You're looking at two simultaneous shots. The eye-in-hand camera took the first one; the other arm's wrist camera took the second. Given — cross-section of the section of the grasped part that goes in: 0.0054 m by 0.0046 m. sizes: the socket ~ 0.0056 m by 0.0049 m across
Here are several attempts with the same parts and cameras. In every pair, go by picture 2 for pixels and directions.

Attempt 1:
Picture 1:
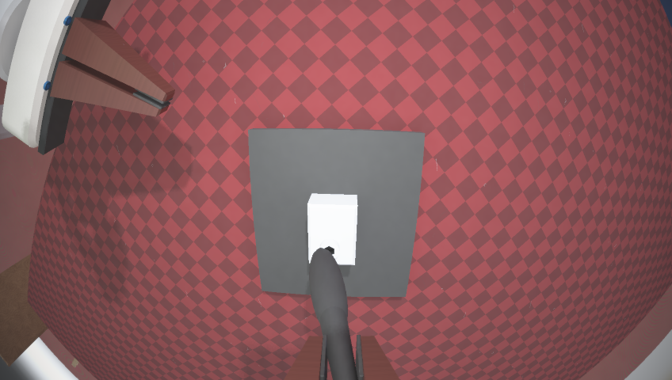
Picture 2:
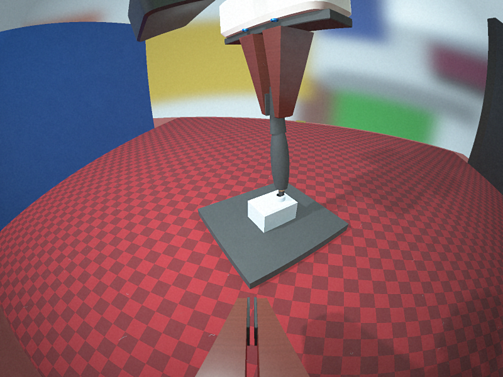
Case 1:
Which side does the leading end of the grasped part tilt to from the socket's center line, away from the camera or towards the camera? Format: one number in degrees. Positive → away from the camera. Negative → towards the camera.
-8
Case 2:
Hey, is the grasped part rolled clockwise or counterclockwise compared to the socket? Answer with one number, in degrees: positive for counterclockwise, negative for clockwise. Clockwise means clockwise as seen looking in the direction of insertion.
4
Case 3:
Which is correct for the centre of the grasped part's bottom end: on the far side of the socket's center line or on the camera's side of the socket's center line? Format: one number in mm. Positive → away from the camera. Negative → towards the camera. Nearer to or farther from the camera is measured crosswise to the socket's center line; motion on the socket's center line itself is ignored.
-4
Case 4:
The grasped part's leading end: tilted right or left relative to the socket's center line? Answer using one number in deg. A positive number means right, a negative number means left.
6
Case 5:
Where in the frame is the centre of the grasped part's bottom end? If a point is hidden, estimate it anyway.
(281, 194)
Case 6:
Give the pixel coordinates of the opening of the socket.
(279, 194)
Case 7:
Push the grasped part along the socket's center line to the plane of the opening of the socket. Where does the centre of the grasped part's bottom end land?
(281, 197)

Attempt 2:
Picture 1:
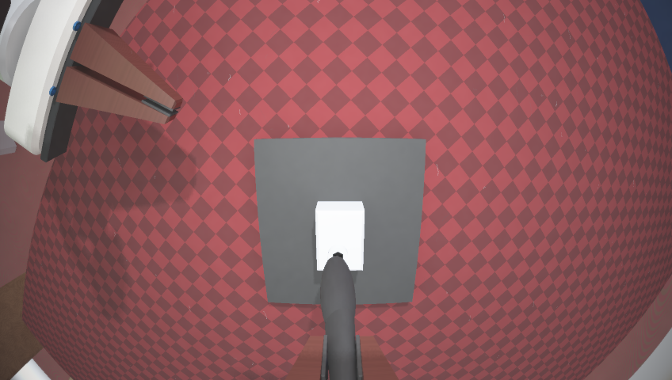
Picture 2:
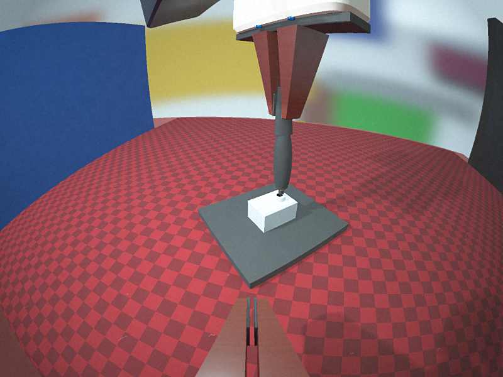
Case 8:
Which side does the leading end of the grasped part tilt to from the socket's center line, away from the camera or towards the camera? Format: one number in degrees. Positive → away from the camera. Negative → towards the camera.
-2
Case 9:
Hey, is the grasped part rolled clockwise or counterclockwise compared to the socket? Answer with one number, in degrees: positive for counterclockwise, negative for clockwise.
-22
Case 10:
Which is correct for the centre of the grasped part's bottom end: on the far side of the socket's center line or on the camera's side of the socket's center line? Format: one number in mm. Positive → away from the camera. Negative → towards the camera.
-1
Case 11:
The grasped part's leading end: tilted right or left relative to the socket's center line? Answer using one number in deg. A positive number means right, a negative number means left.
2
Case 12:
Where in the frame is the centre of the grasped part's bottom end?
(281, 193)
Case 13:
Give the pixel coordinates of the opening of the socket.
(279, 194)
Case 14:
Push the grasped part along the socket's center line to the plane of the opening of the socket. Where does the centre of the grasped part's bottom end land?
(281, 195)
